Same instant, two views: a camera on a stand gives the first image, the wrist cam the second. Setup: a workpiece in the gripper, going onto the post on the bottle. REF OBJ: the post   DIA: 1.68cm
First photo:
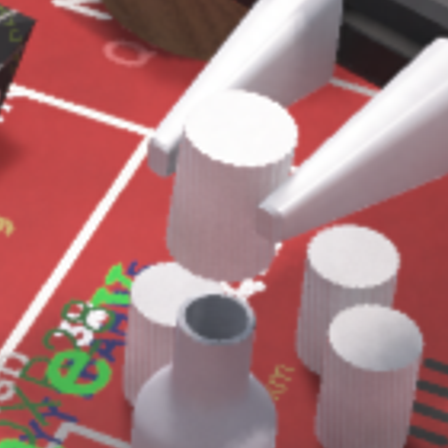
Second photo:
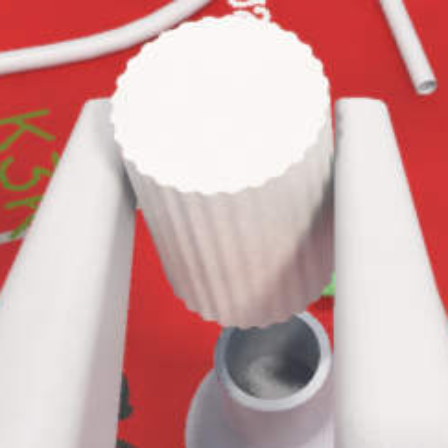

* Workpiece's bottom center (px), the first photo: (220, 244)
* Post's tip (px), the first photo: (216, 317)
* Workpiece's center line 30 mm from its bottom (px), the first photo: (239, 134)
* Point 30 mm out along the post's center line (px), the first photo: (228, 211)
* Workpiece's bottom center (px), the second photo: (252, 246)
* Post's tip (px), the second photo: (272, 354)
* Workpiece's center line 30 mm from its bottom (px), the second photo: (222, 110)
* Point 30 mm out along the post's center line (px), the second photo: (261, 251)
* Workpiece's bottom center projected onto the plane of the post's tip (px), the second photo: (262, 329)
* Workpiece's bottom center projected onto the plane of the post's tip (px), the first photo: (210, 330)
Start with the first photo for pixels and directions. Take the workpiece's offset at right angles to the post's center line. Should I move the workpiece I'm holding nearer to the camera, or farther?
I should move it farther.
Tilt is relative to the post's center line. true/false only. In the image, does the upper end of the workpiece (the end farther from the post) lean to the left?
false
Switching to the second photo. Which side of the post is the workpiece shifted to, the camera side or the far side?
The far side, 4 mm.
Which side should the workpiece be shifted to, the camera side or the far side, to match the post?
The camera side, 4 mm.
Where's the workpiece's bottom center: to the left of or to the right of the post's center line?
Left
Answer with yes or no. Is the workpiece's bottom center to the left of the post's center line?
Yes
